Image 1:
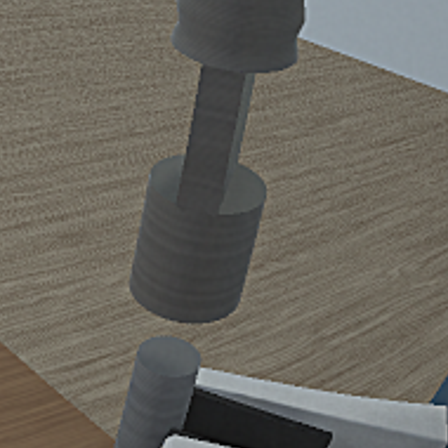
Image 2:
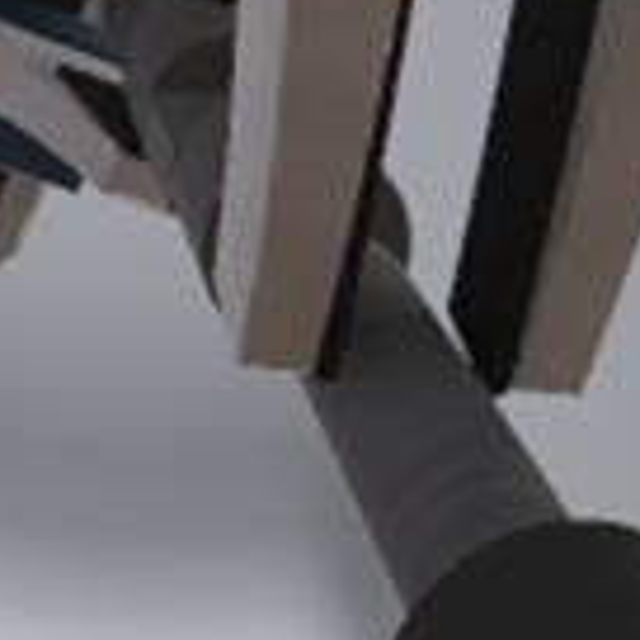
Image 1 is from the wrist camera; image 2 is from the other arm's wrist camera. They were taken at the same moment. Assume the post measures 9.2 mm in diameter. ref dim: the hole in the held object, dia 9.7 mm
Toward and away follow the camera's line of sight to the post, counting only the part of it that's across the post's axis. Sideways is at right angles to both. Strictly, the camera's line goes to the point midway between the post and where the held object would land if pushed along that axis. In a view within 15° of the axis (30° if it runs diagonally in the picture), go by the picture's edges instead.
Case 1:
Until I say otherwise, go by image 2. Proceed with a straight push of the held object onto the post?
Yes. It's lined up and straight, so slide it straight on.
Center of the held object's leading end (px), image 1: [184, 290]
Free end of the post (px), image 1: [169, 356]
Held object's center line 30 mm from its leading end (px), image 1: [226, 91]
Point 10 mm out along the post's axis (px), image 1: [183, 300]
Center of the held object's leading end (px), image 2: [308, 250]
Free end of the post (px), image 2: [341, 304]
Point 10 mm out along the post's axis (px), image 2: [314, 256]
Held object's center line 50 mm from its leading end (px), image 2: [210, 87]
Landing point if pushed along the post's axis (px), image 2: [340, 305]
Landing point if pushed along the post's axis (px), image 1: [168, 356]
